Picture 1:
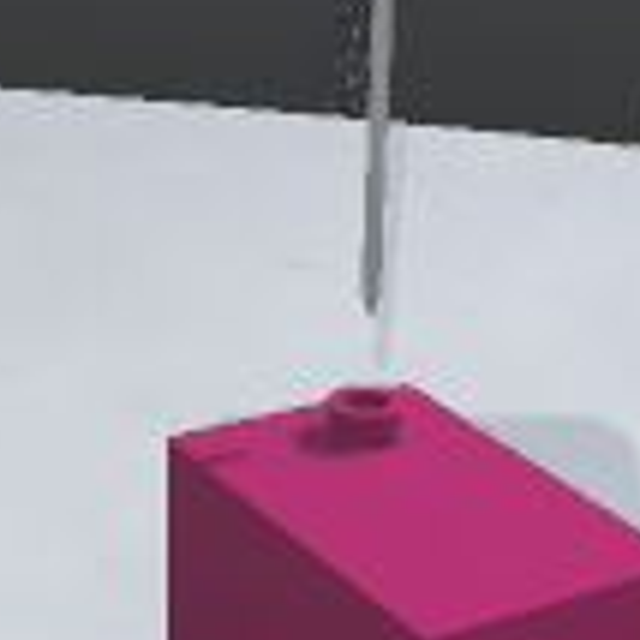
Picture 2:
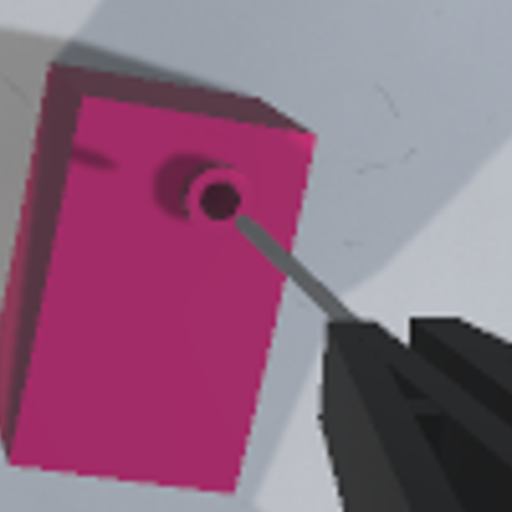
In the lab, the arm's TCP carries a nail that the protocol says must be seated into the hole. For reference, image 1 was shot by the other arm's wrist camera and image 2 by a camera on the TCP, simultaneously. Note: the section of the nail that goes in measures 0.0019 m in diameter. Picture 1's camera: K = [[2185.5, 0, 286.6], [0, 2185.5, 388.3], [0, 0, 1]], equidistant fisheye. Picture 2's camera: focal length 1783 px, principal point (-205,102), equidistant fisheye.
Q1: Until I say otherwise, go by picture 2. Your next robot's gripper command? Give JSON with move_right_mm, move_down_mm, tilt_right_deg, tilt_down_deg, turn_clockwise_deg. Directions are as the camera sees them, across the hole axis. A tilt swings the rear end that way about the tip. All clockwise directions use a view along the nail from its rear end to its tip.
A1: {"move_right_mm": 0.0, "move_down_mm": 0.0, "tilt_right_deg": 0, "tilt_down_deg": 0, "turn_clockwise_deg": 0}
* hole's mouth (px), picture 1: (366,400)
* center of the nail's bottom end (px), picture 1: (369,319)
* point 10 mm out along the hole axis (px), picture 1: (370,308)
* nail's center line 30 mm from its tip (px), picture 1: (381,26)
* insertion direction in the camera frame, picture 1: [-0.03, 0.92, 0.40]
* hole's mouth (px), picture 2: (220,200)
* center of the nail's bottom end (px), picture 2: (238,217)
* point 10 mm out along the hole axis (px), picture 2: (240,219)
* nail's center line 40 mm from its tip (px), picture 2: (340,314)
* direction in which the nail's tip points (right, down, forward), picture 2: [0.00, -0.16, 0.99]
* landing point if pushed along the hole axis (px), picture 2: (220,200)
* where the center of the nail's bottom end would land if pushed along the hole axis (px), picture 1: (366,400)
